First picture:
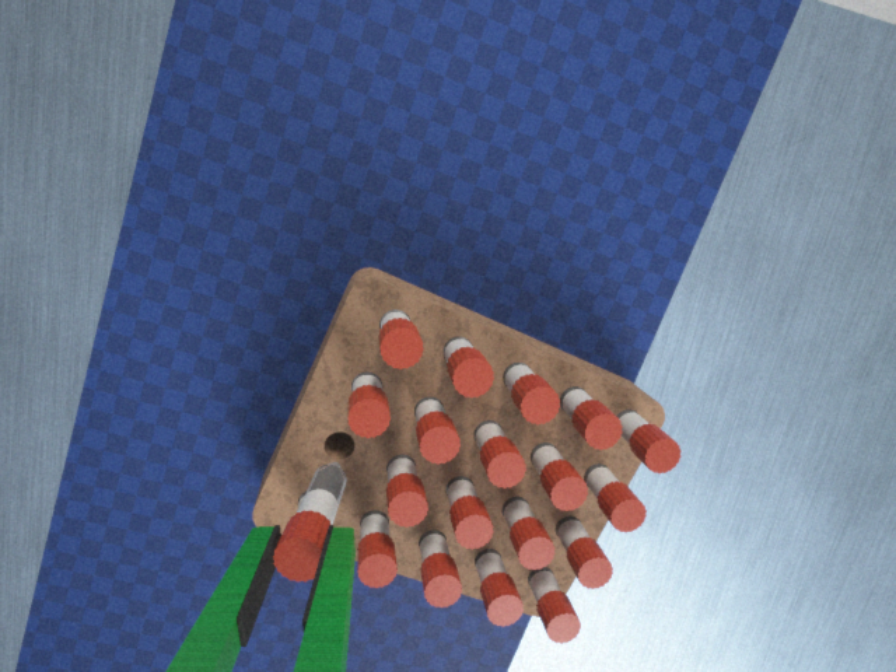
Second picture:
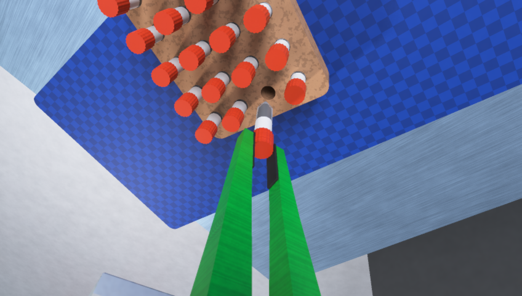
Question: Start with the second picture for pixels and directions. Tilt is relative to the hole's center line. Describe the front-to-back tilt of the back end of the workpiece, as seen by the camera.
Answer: Leaning away from the camera

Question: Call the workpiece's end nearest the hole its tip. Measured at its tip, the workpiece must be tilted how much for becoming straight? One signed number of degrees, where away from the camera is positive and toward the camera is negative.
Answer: +2°

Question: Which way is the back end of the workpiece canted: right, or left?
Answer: It's canted right.

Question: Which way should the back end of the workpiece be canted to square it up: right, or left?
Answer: It should be canted left.

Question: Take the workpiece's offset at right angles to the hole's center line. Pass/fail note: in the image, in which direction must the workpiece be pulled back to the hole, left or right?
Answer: Left
